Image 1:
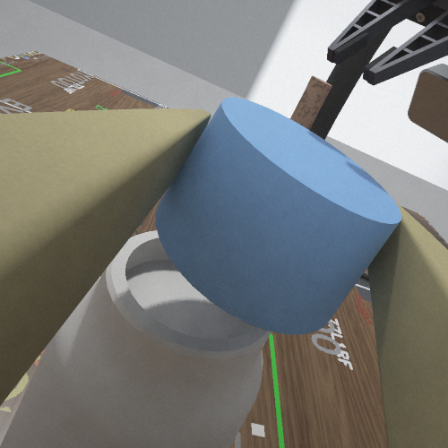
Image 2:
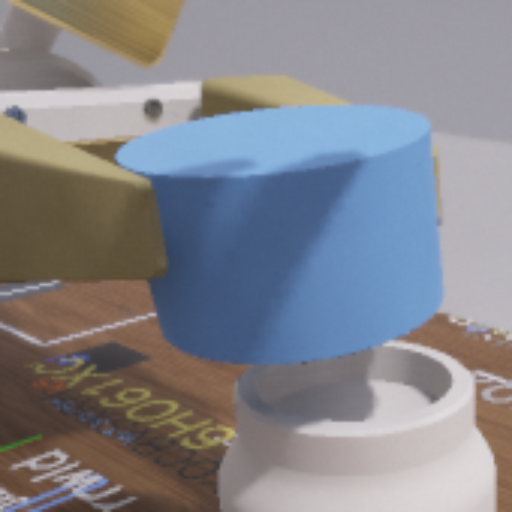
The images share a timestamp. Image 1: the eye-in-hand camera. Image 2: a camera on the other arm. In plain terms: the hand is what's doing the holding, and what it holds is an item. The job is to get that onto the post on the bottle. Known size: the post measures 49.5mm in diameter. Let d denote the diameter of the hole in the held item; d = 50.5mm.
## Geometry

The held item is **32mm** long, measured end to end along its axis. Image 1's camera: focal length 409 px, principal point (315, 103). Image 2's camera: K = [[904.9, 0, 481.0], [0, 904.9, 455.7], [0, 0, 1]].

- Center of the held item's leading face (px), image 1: (250, 249)
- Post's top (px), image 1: (198, 281)
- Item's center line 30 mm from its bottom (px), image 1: (309, 160)
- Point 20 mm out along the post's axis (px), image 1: (228, 221)
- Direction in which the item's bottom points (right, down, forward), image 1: [-0.54, 0.83, 0.11]
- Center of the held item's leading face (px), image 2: (304, 304)
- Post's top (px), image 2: (355, 379)
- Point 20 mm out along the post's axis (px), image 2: (351, 285)
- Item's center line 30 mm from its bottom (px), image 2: (278, 146)
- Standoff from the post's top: 17 mm
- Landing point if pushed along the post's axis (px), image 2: (310, 384)
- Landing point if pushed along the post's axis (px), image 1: (223, 301)
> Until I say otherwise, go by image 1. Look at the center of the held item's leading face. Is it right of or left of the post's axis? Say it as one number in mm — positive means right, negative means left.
9
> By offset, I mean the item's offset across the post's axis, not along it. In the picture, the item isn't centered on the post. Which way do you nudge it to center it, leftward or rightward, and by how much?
Leftward, 9 mm
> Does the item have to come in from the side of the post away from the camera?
No
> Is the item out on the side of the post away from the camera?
No
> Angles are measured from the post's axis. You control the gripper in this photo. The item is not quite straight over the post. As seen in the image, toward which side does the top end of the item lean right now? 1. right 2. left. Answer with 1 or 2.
1
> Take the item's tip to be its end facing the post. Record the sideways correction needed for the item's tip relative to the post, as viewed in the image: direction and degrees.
Right, 5.9°
